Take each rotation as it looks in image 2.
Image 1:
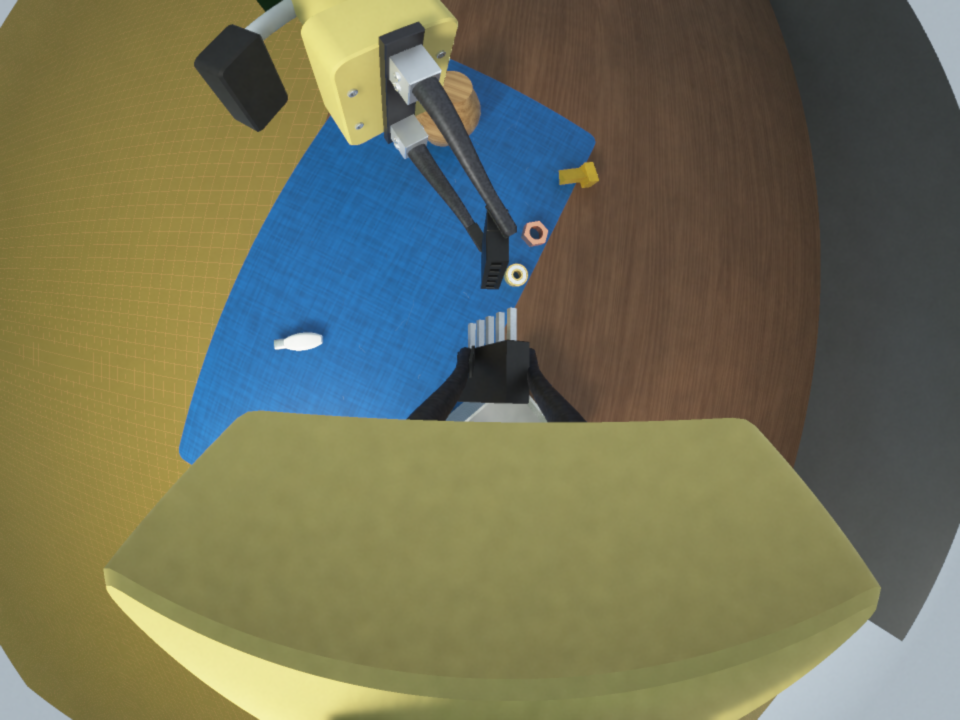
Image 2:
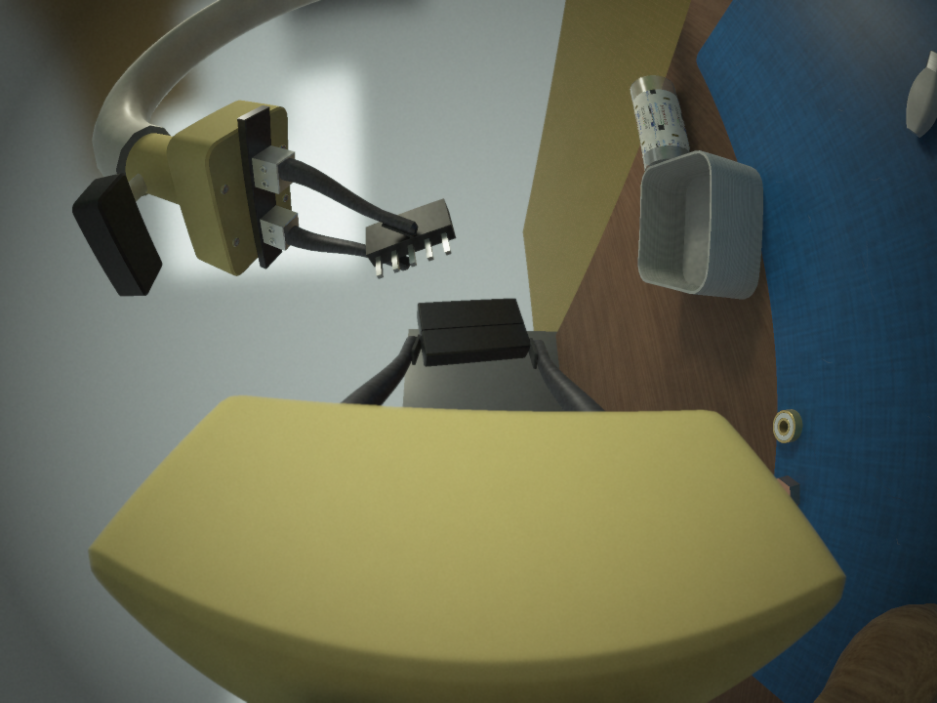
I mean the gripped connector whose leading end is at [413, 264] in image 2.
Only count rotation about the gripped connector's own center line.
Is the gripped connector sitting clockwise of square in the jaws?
no
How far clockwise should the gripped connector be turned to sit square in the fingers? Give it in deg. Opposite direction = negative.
29.2
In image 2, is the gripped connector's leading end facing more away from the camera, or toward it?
toward
